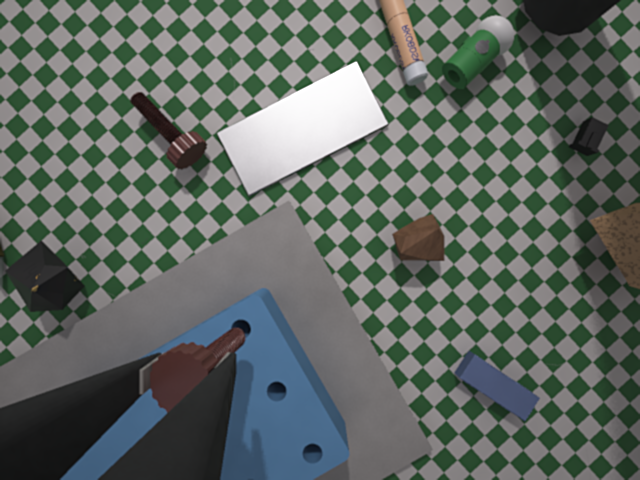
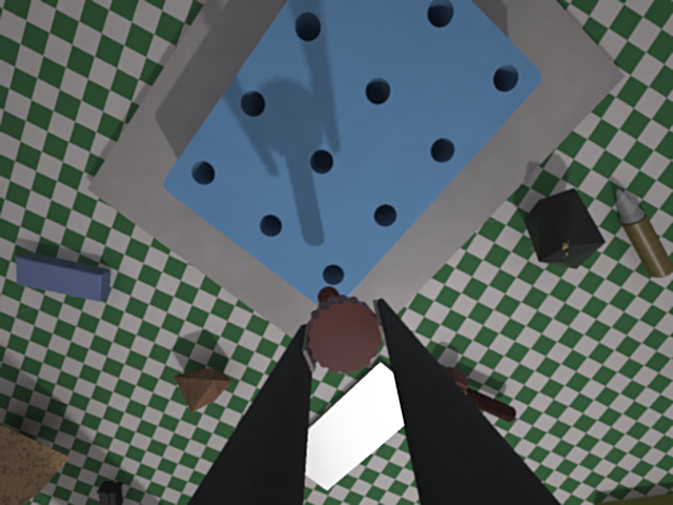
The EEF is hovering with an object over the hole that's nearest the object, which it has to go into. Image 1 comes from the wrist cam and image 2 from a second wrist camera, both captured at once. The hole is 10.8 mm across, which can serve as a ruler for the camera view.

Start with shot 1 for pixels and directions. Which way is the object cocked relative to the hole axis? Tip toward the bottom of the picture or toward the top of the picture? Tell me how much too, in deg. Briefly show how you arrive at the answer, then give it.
Tip at [236, 337]
30 mm back along its center line: [205, 362]
If it were straight, that would be at [218, 357]
The difference has a component of 5.2 px toward the bottom of the picture
At about 2.52 px/mm, that's 5.2 / 2.52 = 2.1 mm
Its rear end leans asin(2.1 / 30) = 4° that way, so its tip points toward the top of the picture
=> up, 4°
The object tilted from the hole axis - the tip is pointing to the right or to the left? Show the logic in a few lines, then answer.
Tip at [236, 337]
30 mm back along its center line: [205, 362]
If it were straight, that would be at [218, 357]
The difference has a component of 13.3 px to the left
At about 2.52 px/mm, that's 13.3 / 2.52 = 5.3 mm
Its rear end leans asin(5.3 / 30) = 10° that way, so its tip points to the right
=> right
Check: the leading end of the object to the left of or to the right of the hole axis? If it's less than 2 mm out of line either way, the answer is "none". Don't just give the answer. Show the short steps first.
Tip at [236, 337], hole at [240, 329]
Gap along the axis ≈ 21.9 mm
Pushed straight in, it lands at [245, 326]
Its miss has a component of 4.7 px to the right
Scale that way ≈ 1.85 px/mm
Offset = 4.7 / 1.85 = 2.5 mm
=> right
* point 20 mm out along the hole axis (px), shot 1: [231, 339]
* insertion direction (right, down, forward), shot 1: [0.00, 0.00, 1.00]
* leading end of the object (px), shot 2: [328, 296]
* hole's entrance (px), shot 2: [333, 274]
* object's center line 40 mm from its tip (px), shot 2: [341, 328]
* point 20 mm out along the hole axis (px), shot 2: [332, 290]
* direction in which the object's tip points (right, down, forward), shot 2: [-0.13, -0.16, 0.98]
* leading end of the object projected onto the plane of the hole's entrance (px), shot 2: [329, 279]
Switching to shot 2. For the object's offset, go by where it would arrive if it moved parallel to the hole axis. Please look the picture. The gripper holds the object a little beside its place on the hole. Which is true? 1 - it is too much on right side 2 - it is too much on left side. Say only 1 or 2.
2
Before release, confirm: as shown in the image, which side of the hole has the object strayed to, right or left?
Left
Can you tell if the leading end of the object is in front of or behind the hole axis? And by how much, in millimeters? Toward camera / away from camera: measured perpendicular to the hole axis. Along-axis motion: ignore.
behind, 2.4 mm
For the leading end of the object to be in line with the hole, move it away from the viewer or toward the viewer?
toward
